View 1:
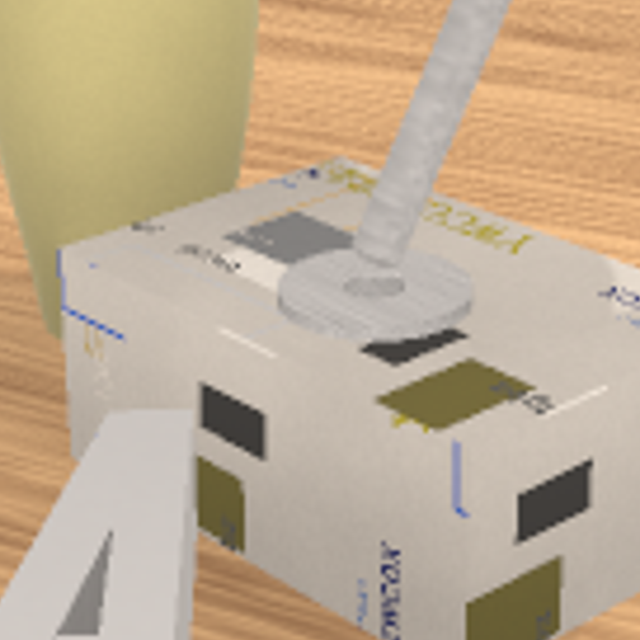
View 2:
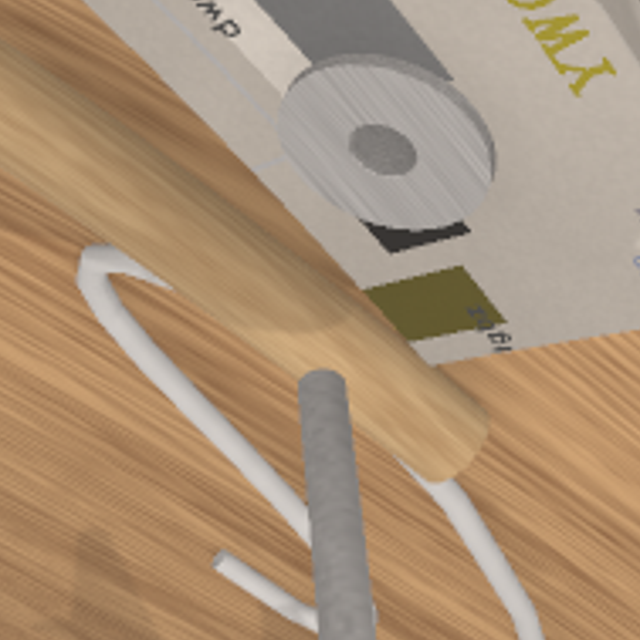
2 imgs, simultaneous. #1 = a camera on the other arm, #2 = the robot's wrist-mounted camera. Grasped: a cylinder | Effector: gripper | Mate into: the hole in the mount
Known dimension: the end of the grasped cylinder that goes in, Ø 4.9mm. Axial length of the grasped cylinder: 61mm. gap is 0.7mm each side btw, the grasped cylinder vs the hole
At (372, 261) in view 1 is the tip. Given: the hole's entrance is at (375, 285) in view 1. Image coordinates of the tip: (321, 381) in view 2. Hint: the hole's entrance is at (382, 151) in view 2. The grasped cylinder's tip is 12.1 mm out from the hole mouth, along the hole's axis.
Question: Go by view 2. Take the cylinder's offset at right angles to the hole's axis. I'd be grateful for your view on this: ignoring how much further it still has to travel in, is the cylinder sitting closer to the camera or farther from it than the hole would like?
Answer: farther
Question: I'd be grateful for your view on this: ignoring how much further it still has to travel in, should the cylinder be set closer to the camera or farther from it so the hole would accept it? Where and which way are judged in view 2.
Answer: closer
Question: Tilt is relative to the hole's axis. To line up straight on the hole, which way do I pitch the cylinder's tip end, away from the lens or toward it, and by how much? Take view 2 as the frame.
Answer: Toward the lens, 18°
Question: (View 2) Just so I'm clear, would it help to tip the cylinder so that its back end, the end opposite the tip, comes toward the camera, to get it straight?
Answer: No
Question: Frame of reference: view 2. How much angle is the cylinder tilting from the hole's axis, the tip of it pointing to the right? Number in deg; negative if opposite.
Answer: -20
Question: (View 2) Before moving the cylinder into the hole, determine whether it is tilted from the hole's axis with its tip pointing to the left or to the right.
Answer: Left
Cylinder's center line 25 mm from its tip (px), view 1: (478, 9)
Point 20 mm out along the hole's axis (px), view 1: (375, 102)
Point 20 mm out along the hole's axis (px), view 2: (310, 307)
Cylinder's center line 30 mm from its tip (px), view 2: (345, 621)
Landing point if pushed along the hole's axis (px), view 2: (358, 294)
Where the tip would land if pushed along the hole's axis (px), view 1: (372, 379)
